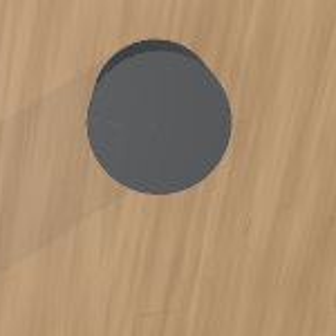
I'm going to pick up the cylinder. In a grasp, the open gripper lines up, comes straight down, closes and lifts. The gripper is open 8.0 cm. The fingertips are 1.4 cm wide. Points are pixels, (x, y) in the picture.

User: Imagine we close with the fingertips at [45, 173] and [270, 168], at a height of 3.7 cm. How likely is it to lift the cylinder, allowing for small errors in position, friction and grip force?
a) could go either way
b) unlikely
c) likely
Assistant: a
